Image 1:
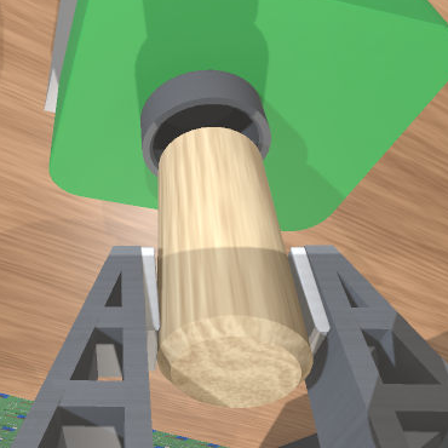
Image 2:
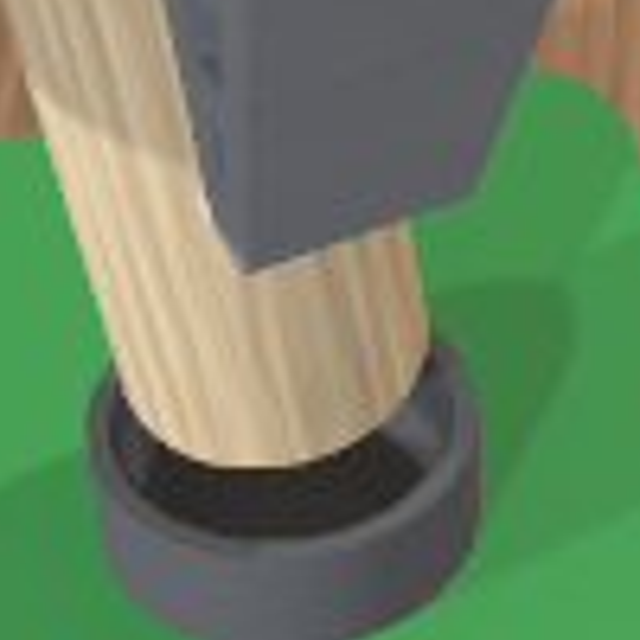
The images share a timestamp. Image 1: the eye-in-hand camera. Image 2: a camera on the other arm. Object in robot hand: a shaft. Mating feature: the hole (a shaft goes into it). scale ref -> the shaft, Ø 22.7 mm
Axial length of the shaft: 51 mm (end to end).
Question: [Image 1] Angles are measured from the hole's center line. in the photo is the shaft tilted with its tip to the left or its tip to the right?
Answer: right
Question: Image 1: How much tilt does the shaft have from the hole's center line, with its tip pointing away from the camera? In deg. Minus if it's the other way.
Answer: 9
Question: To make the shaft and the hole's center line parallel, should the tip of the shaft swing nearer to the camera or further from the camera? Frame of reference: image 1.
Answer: nearer
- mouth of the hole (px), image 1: (205, 147)
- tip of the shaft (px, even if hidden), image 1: (209, 164)
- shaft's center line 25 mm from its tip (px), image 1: (218, 244)
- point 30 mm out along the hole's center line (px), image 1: (224, 254)
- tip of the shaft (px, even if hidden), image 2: (277, 361)
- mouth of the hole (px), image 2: (281, 415)
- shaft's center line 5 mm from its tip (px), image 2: (266, 317)
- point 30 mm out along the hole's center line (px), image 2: (253, 97)
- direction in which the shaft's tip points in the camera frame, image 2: [0.13, 0.55, 0.83]
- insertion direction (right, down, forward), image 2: [0.04, 0.65, 0.76]
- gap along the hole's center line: 5.4 mm
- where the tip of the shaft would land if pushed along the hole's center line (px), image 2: (282, 414)
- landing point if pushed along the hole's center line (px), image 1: (206, 147)
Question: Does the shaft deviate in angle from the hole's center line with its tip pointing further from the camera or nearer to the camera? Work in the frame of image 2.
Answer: further
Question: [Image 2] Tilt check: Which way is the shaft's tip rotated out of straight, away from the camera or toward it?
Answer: The tip is rotated 7° away from the camera.
